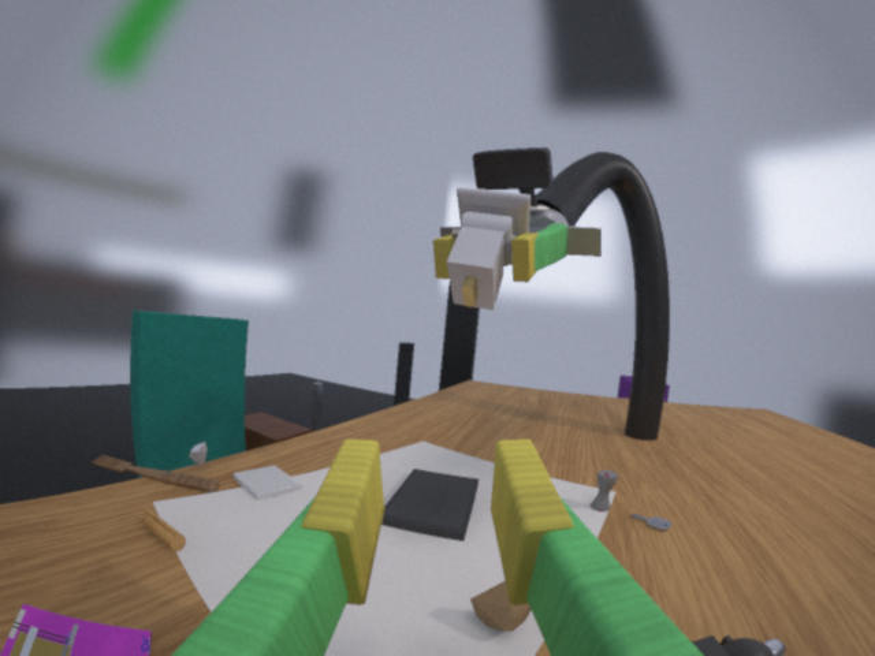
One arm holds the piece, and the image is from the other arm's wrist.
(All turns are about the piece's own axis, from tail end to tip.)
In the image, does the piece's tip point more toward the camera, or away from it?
Toward
